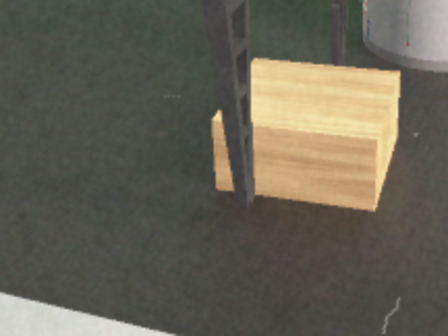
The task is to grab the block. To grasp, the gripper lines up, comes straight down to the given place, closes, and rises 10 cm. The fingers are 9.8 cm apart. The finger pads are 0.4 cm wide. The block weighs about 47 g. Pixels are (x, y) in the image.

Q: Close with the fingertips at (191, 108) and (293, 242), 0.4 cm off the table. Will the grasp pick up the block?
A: No.
